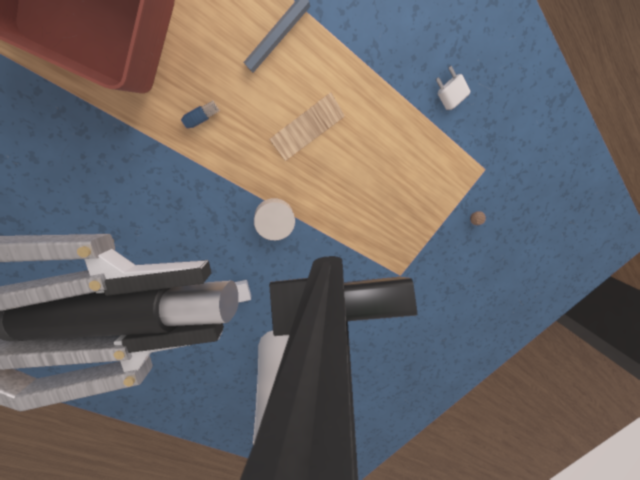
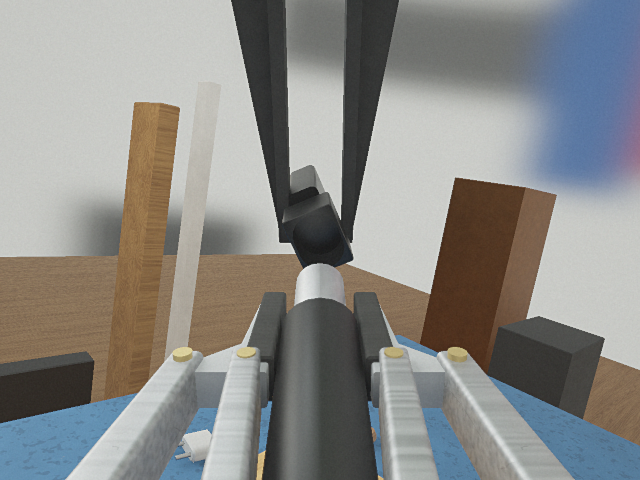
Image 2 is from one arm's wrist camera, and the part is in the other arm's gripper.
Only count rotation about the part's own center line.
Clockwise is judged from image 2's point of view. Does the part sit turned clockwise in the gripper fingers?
No
